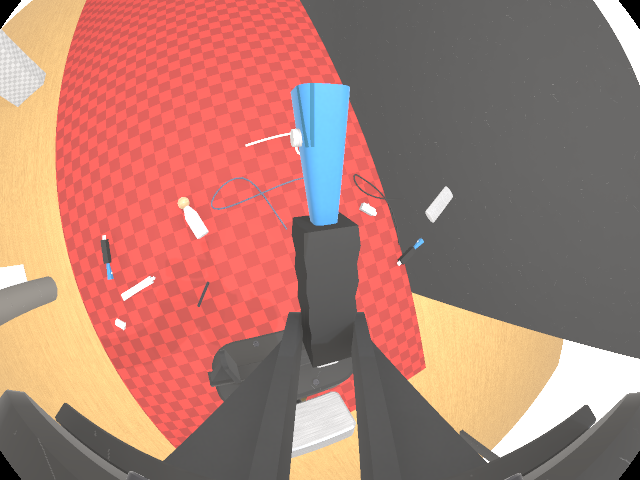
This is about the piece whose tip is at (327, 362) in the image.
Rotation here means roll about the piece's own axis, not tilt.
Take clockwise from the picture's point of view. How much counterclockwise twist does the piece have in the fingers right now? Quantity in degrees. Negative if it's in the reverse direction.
19
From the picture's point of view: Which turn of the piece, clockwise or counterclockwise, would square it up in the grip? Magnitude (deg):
19 deg clockwise
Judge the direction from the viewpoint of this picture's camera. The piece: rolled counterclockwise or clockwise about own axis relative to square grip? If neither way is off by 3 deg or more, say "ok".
counterclockwise
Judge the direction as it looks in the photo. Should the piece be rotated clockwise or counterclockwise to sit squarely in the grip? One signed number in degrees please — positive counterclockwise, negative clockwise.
-19
